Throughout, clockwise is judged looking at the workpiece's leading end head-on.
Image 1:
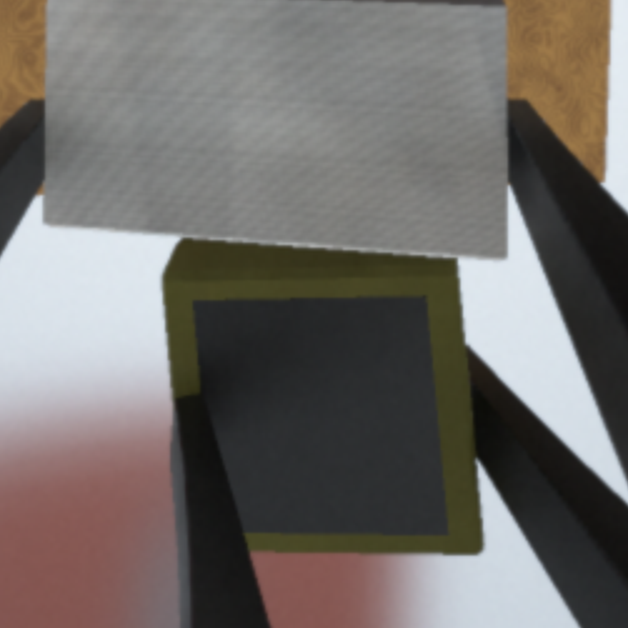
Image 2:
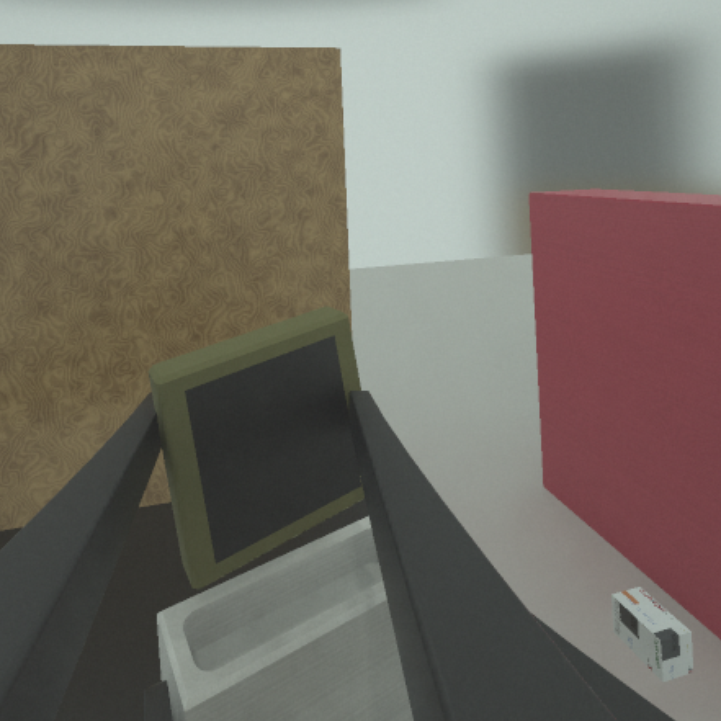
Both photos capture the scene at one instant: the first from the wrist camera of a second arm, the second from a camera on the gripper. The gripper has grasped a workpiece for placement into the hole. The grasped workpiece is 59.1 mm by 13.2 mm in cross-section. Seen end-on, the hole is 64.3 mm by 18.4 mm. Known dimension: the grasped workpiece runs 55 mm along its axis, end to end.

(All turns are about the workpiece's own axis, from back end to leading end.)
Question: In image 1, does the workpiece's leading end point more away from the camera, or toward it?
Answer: toward

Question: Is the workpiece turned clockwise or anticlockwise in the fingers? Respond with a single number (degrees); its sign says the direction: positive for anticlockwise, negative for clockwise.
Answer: -26

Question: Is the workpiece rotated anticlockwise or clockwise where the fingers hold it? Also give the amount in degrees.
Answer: 26° clockwise
